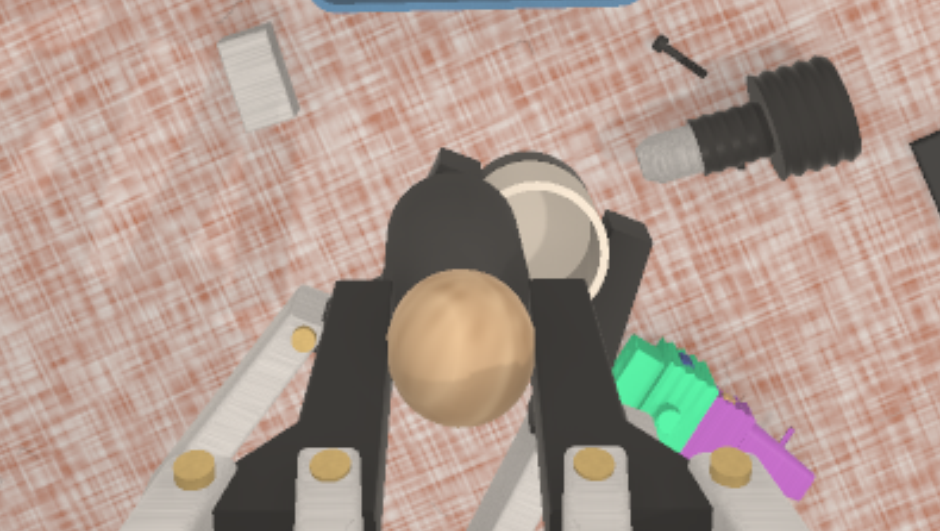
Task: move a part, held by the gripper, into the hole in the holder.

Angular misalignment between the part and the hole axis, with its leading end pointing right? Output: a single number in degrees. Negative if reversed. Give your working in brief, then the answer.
Leading end at (452, 236)
50 mm back along its center line: (462, 363)
If it were straight, that would be at (456, 352)
The difference has a component of 4.1 px right
At about 7.85 px/mm, that's 4.1 / 7.85 = 0.5 mm
Its back end leans asin(0.5 / 50) = 1° that way, so its leading end points left
Answer: -1
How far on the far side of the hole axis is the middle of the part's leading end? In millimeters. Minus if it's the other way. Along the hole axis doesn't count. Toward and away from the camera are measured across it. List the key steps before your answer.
Leading end at (452, 236), hole at (536, 253)
Gap along the axis ≈ 10.8 mm
Pushed straight in, it lands at (451, 218)
Its miss has a component of 47.8 px to the near side
Scale that way ≈ 5.63 px/mm
Offset = 47.8 / 5.63 = 8.5 mm
Answer: -8.5
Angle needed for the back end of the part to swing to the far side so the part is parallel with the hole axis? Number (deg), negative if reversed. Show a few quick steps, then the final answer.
If it were straight, the part would be seen about 17° from end-on
It's seen about 18° from end-on
Its back end leans 18 - 17 = 1° to the far side, so its leading end points to the near side
Answer: -1
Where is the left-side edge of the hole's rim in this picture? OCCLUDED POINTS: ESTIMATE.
(473, 263)
